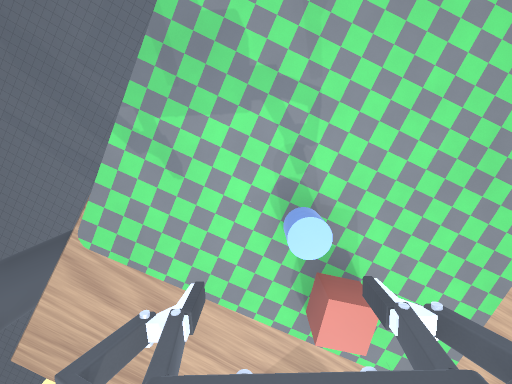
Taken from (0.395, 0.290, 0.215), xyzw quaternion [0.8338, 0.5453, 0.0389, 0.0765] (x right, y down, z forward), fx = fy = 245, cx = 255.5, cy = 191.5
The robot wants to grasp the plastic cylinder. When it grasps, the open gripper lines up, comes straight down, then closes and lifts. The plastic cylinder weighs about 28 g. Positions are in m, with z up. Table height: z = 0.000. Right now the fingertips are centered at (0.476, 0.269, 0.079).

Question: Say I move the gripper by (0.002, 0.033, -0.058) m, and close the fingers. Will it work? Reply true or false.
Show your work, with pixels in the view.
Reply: Open fingertips: (258, 238) and (372, 234)
Their height above the table: 0.021 m
Way in: clear.
The fingers overlap it by 0.012 m from their tips.
Width at the pads: 0.034 m
Once gripped, the pads press on it head-on.
Weight: about 28 g
Center of mass: (306, 231), 0.002 m horizontally from the middle of where it's gripped
The pads can hold that.
Answer: true

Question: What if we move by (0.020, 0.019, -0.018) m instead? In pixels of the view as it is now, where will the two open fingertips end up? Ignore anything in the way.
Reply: (248, 290) and (387, 286)

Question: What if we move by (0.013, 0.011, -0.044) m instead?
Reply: (237, 268) and (358, 264)

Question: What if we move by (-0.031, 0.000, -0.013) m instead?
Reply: (189, 238) and (337, 233)

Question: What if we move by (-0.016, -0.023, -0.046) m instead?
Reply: (183, 251) and (302, 247)

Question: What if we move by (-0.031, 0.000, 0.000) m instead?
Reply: (182, 245) and (343, 240)

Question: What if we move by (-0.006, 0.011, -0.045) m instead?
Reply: (227, 246) and (349, 241)

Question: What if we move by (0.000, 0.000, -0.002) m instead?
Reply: (205, 289) and (360, 284)

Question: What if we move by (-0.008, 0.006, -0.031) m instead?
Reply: (217, 254) and (349, 249)
